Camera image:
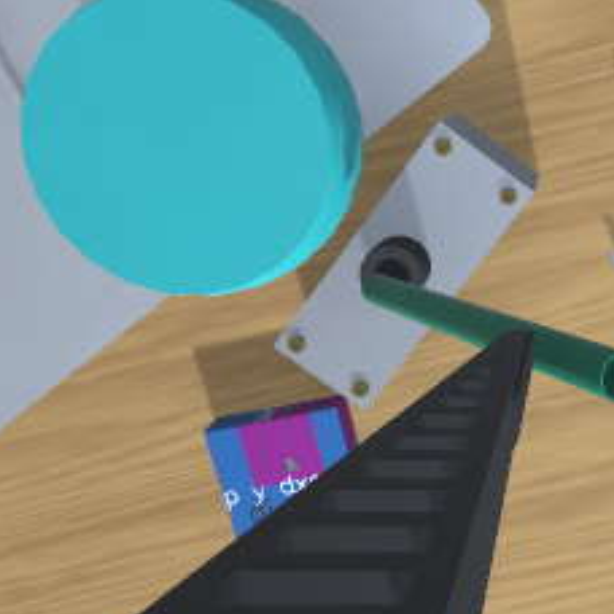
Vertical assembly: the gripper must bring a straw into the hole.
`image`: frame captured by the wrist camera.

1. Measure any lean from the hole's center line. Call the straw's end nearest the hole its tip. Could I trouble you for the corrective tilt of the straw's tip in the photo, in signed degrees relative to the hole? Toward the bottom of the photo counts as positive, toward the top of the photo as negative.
-6°

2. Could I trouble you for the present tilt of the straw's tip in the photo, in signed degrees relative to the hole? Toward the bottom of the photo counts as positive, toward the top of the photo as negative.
+6°

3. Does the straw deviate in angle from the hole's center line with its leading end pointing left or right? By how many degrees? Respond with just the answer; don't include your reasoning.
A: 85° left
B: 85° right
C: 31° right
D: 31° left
D

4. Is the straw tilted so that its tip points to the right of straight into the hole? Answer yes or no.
no

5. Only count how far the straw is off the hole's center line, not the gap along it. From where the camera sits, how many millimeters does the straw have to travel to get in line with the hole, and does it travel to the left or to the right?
1.7 mm, to the right

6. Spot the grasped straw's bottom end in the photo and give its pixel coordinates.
[376, 288]

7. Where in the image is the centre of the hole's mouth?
[391, 276]

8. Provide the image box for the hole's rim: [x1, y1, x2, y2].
[372, 258, 410, 294]

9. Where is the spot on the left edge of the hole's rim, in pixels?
[372, 276]

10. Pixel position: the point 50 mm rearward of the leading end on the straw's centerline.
[447, 314]

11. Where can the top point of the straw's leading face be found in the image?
[374, 273]

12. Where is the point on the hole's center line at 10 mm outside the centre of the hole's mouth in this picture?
[384, 285]

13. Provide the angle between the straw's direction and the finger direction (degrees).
31°

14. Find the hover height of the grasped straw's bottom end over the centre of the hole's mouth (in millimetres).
12.3 mm

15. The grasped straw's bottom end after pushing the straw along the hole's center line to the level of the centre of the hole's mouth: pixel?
[385, 277]

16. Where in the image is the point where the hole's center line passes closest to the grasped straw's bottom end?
[382, 287]

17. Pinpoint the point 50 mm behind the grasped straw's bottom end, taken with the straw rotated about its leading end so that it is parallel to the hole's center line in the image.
[326, 348]

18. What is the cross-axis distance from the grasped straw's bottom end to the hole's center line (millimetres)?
1.8 mm

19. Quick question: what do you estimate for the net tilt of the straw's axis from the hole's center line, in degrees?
32°
